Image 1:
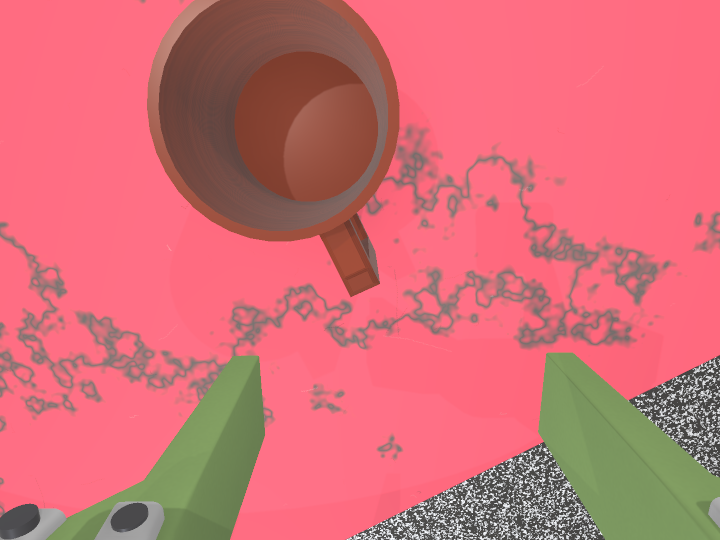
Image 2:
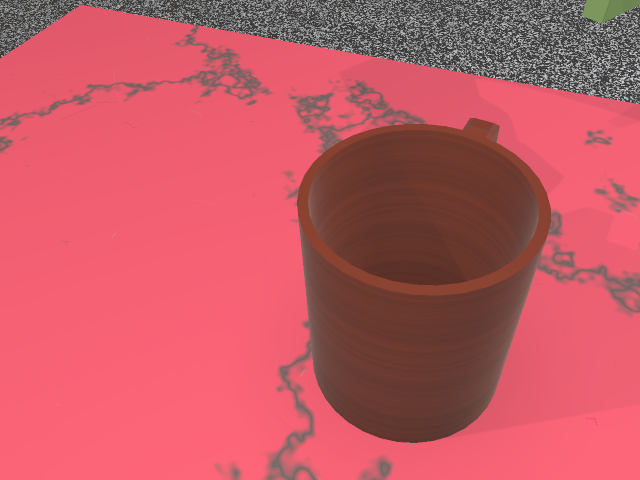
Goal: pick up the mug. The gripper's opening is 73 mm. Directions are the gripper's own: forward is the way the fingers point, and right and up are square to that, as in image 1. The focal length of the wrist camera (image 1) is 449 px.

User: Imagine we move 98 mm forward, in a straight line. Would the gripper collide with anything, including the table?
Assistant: No.

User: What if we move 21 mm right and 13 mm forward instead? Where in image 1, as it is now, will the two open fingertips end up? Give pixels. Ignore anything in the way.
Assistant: (343, 371) and (596, 369)

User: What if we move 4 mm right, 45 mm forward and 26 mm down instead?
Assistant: (302, 394) and (498, 392)
